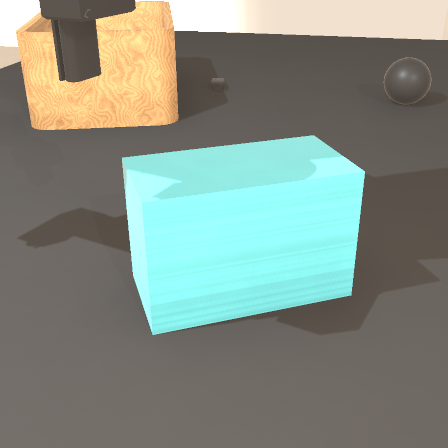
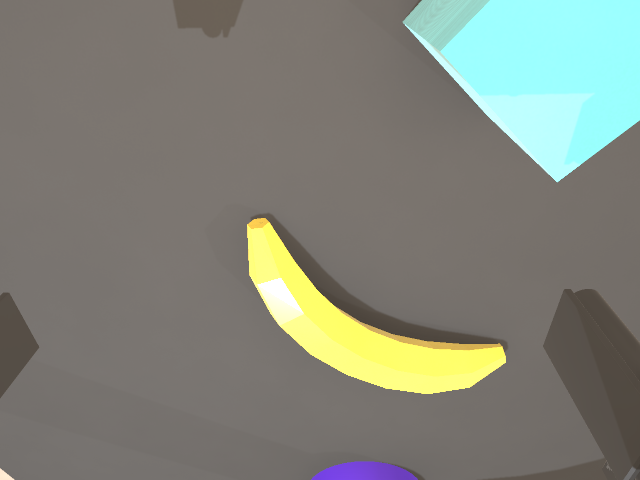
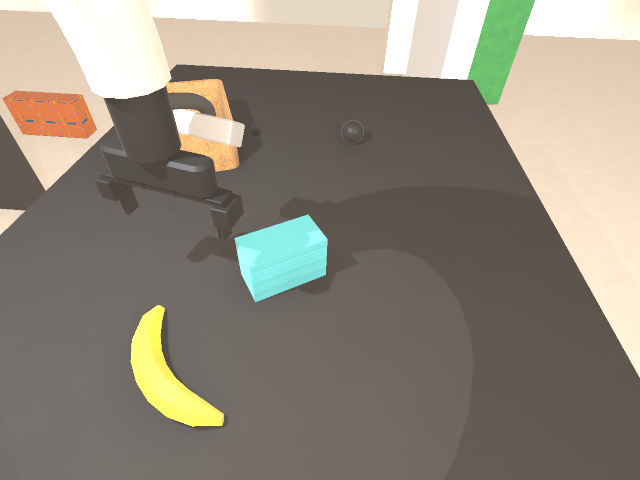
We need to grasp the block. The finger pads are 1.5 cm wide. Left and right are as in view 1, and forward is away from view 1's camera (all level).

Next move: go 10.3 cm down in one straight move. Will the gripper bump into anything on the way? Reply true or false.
true
